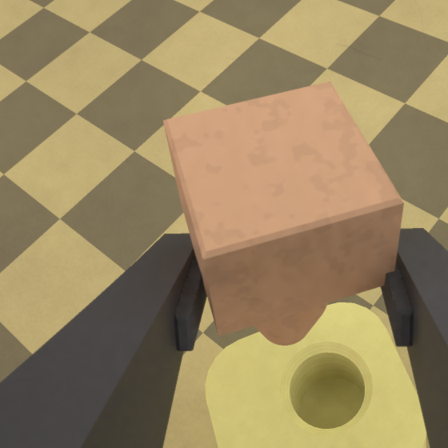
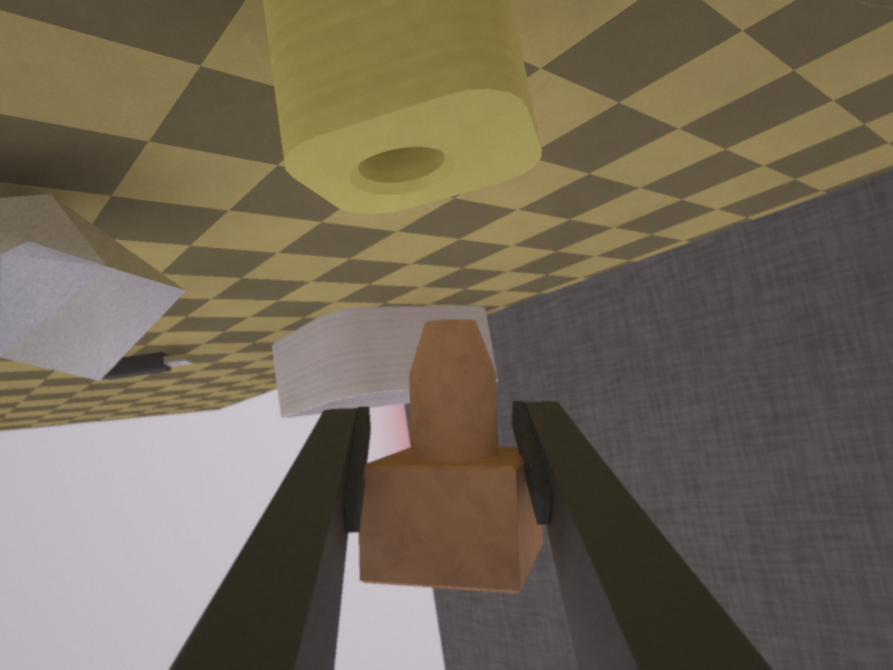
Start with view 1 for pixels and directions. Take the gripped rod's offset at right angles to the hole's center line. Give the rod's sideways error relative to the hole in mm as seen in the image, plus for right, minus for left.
-3.0 mm

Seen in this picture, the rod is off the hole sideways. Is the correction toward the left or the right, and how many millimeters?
Toward the right, 3.0 mm

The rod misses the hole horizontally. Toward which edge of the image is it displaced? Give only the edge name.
left

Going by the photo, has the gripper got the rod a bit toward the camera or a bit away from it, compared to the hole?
A bit away from the camera, 2.4 mm.

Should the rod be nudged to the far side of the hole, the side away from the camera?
No

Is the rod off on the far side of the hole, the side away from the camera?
Yes

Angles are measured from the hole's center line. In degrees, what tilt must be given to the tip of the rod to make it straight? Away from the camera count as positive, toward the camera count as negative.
+4°

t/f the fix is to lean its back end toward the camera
true

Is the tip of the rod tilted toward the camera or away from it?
toward

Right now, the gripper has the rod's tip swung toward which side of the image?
Left
